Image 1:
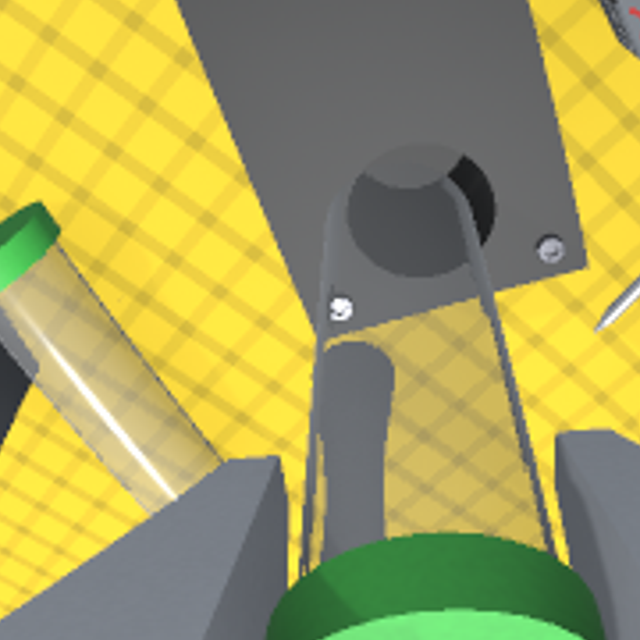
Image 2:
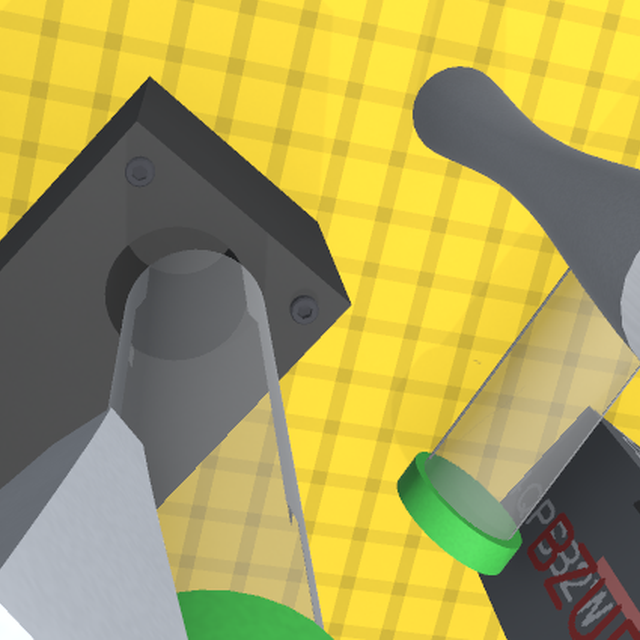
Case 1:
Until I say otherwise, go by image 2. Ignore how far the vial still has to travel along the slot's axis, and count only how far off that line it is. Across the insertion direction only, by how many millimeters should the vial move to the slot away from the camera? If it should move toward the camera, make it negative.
-2.2 mm
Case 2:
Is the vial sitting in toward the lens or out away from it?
out
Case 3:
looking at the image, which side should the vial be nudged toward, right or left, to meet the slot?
left
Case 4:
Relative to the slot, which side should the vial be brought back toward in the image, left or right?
Left
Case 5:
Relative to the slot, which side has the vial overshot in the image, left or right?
Right
